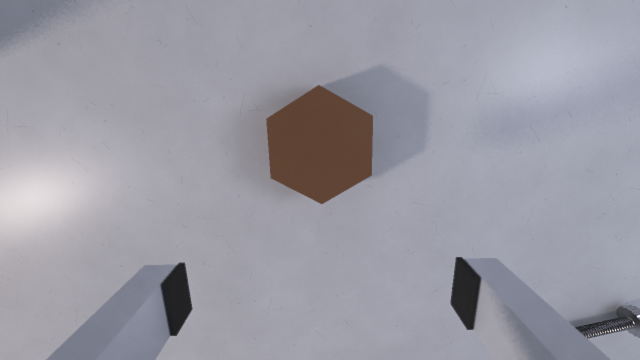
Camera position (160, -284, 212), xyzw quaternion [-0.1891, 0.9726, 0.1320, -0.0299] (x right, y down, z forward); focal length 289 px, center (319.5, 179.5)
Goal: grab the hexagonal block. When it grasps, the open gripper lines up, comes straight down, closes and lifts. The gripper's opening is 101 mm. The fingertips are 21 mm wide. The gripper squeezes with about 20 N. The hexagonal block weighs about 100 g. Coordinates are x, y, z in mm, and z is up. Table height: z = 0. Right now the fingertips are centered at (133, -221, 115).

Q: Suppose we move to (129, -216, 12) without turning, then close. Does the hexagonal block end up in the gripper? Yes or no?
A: No

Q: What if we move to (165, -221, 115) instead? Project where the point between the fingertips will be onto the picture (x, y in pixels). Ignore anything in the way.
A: (240, 255)

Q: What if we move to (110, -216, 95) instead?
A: (362, 282)

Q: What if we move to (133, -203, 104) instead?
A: (304, 301)

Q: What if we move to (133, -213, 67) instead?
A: (314, 240)

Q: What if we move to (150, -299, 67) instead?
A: (348, 77)

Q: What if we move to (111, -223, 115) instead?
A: (375, 297)

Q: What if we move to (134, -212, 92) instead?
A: (310, 267)

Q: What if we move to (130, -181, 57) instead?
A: (300, 280)
